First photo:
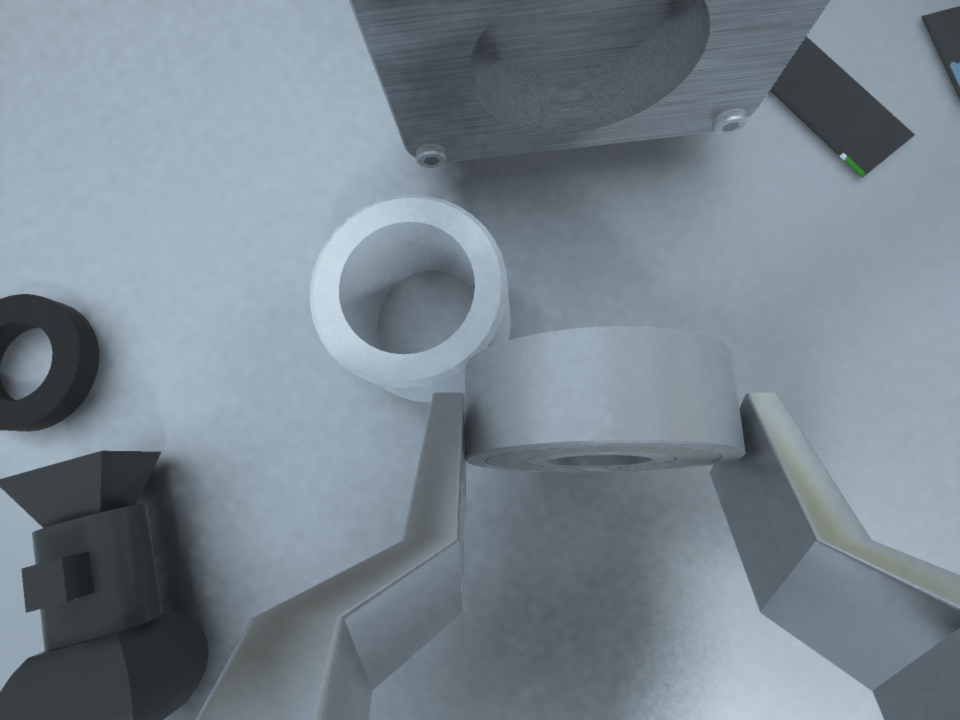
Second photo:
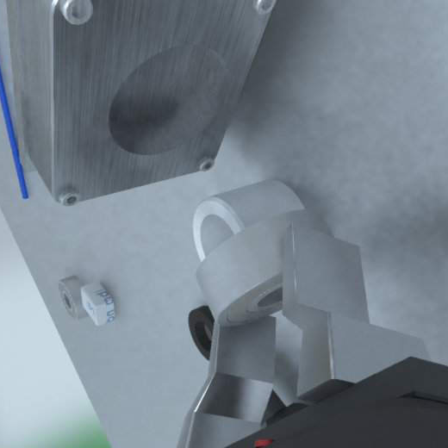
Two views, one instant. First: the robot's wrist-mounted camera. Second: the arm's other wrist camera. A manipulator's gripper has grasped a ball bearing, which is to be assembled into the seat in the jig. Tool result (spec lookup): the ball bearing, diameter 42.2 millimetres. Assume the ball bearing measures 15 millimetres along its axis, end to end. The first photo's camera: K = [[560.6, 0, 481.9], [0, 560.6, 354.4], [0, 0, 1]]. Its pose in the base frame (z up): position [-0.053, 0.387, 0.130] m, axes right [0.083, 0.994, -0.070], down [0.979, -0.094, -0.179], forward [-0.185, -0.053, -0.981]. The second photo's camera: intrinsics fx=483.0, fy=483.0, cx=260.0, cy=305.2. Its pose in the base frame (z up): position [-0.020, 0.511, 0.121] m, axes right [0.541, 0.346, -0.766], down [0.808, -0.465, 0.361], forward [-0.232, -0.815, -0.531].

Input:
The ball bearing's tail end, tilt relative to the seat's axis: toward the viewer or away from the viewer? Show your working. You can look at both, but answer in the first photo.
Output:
If it were straight, the ball bearing would be seen about 82° from end-on
It's seen about 75° from end-on
Its tail end leans 82 - 75 = 7° toward the viewer, so its leading end points away from the viewer
=> toward
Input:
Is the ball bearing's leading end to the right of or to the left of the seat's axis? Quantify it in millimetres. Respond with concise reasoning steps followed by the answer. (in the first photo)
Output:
Leading end at [593, 369], seat at [585, 65]
Gap along the axis ≈ 55.7 mm
Pushed straight in, it lands at [556, 69]
Its miss has a component of 28.9 px to the left
Scale that way ≈ 5.64 px/mm
Offset = 28.9 / 5.64 = 5.1 mm
=> left, 5.1 mm
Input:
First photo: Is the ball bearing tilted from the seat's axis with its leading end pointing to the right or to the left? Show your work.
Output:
Leading end at [593, 369]
10 mm back along its center line: [596, 429]
If it were straight, that would be at [600, 430]
The difference has a component of 3.5 px to the left
At about 6.34 px/mm, that's 3.5 / 6.34 = 0.6 mm
Its tail end leans asin(0.6 / 10) = 3° that way, so its leading end points to the right
=> right
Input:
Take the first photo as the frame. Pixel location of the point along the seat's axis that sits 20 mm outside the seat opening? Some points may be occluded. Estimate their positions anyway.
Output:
[598, 166]
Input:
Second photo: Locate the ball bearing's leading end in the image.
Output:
[260, 250]
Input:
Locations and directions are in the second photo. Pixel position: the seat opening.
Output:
[171, 105]
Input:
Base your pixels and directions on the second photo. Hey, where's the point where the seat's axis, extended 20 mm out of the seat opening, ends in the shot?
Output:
[203, 151]
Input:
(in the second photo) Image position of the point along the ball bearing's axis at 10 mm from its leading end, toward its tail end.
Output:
[274, 279]
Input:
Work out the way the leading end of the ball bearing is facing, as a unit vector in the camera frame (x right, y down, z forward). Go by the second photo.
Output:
[-0.42, -0.88, 0.23]
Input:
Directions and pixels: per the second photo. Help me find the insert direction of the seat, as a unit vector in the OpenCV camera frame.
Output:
[-0.54, -0.81, 0.23]
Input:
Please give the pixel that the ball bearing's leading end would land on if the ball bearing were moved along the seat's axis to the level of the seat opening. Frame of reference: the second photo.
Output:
[168, 117]
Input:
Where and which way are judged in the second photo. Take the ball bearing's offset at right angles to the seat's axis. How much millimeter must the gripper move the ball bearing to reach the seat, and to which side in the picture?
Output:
3.0 mm to the right
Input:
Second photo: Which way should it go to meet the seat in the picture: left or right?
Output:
Right
